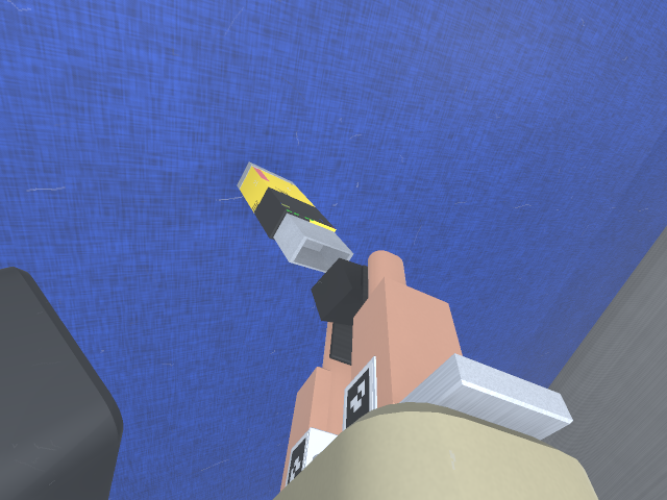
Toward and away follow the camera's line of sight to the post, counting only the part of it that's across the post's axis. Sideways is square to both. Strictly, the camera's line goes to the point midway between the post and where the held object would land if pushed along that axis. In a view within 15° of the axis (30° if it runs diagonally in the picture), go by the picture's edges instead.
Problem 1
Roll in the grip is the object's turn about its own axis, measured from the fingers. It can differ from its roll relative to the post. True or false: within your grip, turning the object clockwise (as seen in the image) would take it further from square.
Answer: True
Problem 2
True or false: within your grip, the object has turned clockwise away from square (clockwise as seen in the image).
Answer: True
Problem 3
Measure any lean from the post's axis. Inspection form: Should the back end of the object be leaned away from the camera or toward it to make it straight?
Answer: The back end should be leaned 6° toward the camera.
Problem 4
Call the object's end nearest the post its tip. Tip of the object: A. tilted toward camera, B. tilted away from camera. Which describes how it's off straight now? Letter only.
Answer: A
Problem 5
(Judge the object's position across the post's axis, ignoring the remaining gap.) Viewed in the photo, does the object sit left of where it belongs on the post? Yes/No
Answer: No
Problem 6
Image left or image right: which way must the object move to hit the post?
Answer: Image left
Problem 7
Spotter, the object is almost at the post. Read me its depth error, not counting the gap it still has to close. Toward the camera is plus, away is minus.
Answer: -9 mm
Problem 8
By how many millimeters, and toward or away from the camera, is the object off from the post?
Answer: 9 mm away from the camera.
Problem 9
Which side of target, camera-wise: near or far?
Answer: Far.
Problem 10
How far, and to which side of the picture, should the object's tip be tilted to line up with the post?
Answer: 12° to the left
